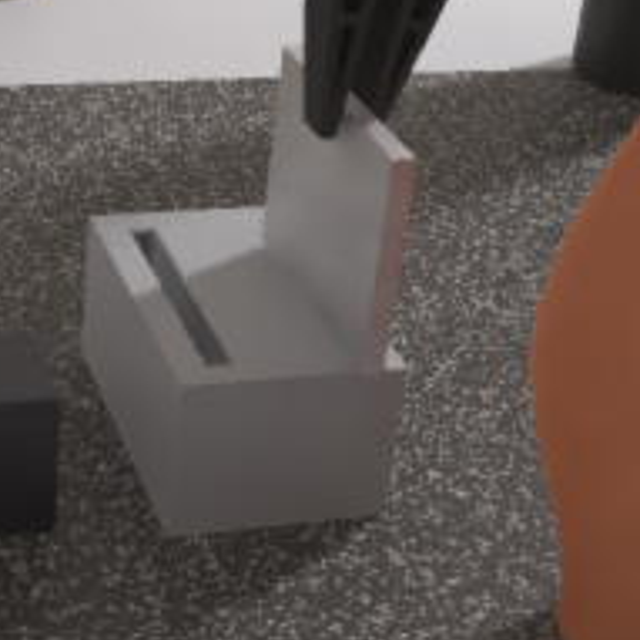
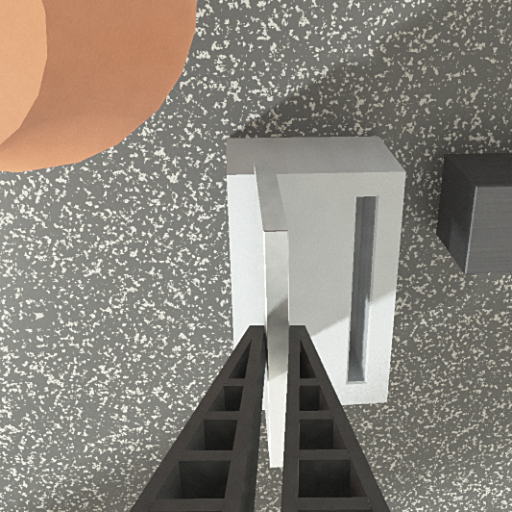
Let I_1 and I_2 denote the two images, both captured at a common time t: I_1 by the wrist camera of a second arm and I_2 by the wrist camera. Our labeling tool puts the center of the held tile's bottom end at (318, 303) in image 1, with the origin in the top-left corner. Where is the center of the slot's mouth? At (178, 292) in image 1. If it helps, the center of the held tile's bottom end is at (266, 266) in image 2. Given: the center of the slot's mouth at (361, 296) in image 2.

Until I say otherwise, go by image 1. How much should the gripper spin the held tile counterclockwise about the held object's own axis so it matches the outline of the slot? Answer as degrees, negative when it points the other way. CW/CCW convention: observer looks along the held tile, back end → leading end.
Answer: -1
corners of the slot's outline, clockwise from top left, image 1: (130, 230), (153, 228), (234, 362), (208, 365)
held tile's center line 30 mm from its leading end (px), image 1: (337, 155)
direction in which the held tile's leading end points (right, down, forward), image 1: [-0.09, 0.87, 0.48]
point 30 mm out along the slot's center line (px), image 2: (386, 361)
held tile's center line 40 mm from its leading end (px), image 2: (278, 356)
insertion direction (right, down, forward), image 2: [-0.13, -0.45, 0.88]
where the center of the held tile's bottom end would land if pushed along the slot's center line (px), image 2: (266, 264)
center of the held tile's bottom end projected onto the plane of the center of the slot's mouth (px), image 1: (317, 309)
